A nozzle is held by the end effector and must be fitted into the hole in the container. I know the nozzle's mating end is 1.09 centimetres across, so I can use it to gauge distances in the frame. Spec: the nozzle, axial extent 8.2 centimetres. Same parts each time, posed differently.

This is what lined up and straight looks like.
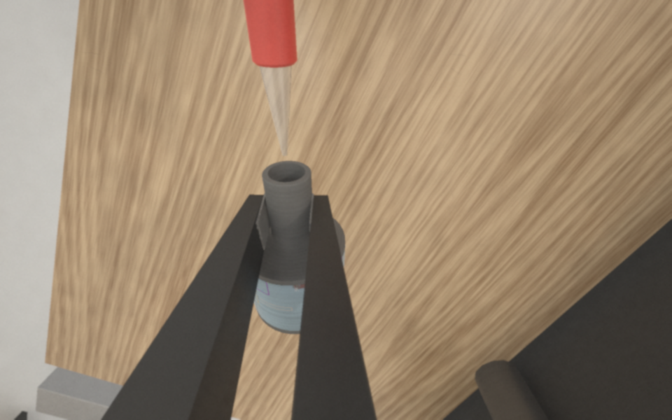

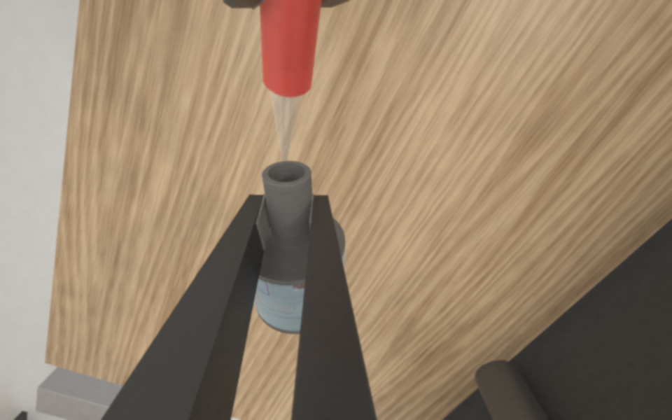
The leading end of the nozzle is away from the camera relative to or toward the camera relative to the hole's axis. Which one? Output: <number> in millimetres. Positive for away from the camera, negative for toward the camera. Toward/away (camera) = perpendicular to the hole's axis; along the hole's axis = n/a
-1.6
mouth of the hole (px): [286, 172]
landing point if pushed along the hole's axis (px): [286, 174]

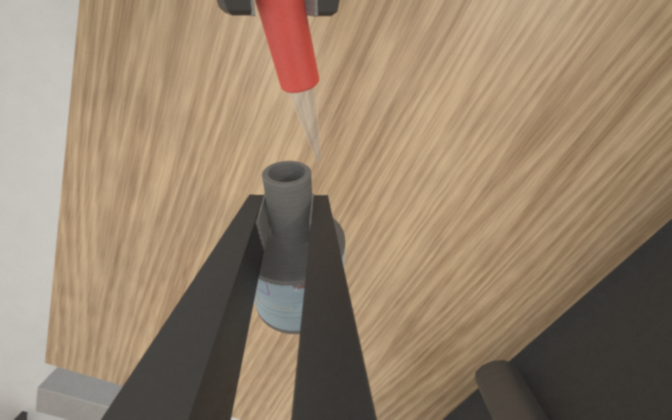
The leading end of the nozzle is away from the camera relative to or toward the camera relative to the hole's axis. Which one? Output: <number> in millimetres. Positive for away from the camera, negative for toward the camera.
8.0
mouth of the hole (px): [286, 172]
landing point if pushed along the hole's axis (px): [319, 161]

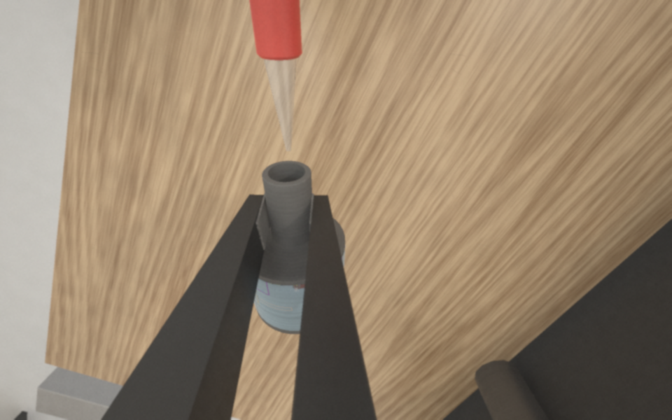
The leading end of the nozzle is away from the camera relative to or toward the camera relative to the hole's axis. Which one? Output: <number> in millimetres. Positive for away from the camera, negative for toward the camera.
-0.4
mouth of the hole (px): [286, 172]
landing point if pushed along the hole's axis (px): [290, 172]

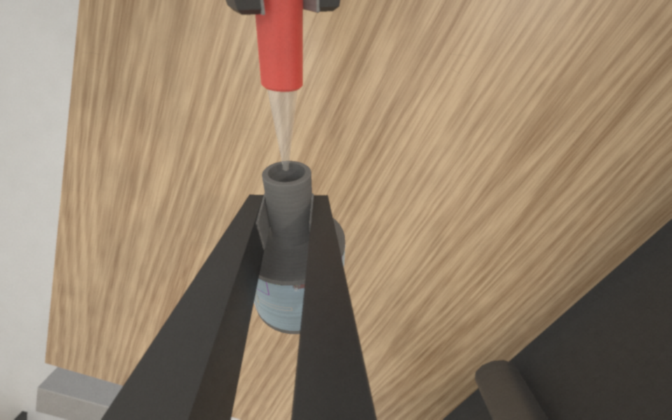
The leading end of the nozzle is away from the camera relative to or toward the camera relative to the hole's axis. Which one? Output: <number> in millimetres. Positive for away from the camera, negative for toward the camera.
1.8
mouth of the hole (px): [286, 172]
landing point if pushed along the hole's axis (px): [285, 170]

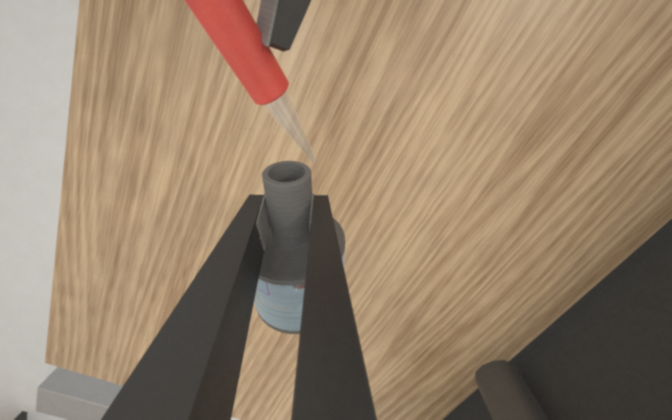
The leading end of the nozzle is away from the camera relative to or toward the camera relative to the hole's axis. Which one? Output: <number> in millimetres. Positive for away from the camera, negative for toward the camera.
7.8
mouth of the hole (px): [286, 172]
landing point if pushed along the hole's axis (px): [314, 161]

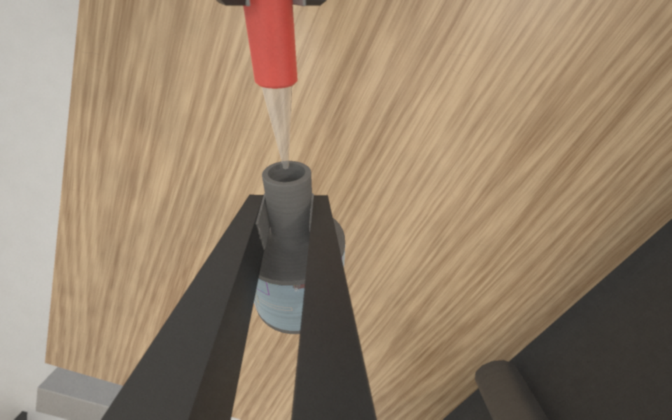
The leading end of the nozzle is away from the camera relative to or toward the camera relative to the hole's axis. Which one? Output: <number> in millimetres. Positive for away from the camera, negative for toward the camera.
0.7
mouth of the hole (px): [286, 172]
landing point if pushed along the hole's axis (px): [286, 171]

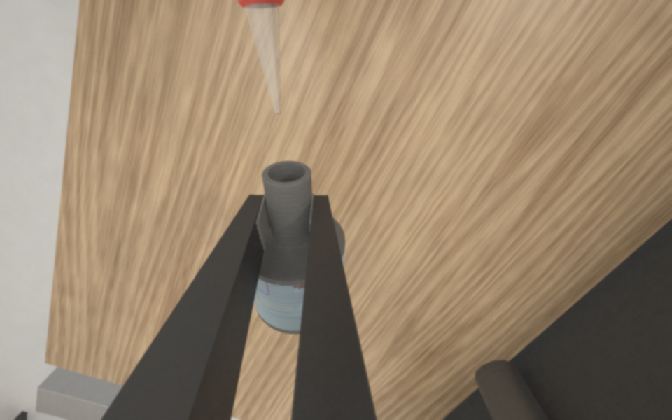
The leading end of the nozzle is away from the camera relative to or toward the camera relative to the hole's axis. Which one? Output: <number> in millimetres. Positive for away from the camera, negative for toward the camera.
4.1
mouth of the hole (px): [286, 172]
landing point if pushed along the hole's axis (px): [284, 167]
